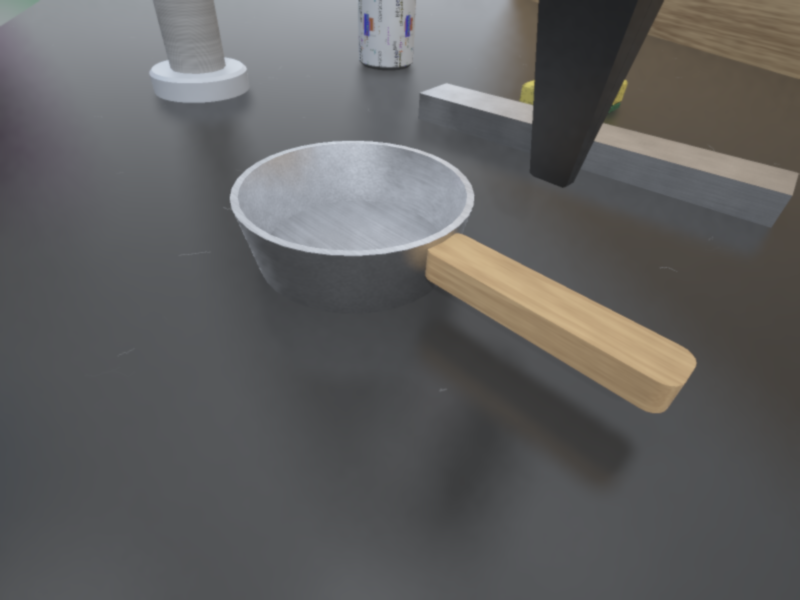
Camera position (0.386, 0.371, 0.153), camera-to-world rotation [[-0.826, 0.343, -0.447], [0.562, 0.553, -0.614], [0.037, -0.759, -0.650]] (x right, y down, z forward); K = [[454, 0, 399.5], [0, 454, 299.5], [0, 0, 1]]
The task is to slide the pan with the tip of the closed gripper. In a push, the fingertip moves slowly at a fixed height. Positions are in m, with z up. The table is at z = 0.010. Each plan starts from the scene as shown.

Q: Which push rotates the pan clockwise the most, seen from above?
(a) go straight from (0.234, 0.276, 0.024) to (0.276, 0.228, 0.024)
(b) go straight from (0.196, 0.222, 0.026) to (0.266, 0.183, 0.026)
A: (a)

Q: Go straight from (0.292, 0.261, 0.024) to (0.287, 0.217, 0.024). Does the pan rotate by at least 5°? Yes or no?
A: No

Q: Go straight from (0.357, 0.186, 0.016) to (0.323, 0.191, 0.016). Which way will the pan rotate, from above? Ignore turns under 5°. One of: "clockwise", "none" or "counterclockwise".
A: none

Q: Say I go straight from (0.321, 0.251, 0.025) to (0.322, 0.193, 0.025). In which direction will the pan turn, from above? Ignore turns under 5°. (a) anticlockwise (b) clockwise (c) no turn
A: b

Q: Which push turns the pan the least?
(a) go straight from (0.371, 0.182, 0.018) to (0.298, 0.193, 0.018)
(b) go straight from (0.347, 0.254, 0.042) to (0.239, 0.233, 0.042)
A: (a)
